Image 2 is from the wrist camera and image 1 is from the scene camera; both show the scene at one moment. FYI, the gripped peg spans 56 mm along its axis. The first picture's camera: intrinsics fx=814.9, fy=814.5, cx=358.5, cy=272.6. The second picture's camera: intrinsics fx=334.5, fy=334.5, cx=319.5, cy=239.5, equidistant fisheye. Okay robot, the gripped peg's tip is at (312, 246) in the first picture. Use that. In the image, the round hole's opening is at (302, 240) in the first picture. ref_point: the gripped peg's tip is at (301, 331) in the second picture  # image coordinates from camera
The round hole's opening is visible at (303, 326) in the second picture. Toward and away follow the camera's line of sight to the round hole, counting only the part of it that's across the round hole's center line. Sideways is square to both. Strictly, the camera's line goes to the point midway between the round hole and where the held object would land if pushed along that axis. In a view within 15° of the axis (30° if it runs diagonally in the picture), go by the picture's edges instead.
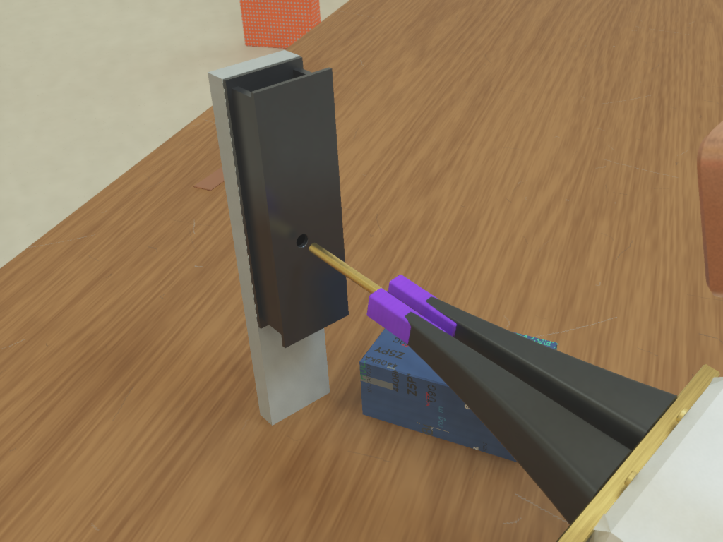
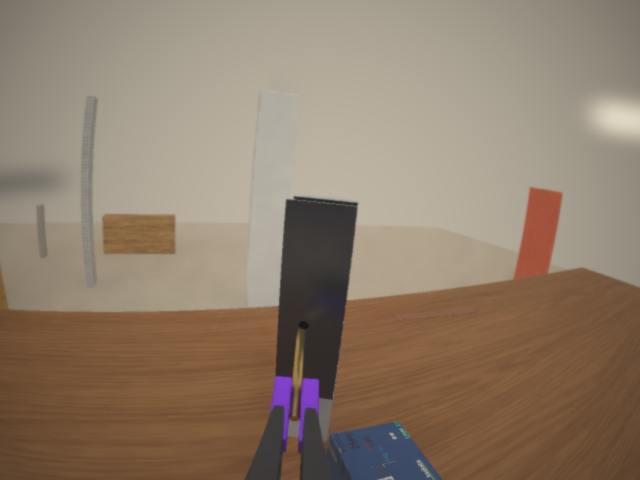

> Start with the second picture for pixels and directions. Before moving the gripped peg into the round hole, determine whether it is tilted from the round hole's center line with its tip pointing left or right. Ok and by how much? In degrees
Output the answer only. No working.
11 deg left
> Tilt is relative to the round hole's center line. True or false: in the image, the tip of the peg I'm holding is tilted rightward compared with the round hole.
False
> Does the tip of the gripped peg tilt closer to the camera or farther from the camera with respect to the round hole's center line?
closer
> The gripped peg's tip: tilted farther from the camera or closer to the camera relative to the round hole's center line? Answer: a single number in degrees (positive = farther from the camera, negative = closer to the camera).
-9
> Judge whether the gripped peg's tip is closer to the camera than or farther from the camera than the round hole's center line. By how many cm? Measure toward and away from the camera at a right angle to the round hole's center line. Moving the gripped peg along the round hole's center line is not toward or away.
0.01 cm closer
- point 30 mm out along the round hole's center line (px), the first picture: (348, 269)
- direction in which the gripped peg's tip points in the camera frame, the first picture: [-0.73, -0.50, 0.47]
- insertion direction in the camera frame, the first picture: [-0.64, -0.40, 0.66]
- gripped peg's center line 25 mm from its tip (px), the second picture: (298, 365)
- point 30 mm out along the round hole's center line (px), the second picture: (292, 354)
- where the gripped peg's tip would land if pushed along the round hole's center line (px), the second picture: (303, 325)
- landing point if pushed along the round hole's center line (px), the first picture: (302, 240)
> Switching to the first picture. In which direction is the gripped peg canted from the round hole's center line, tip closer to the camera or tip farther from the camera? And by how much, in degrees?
14 deg closer
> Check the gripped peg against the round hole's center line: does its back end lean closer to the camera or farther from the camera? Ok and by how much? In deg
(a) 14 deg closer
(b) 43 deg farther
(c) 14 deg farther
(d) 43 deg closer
c
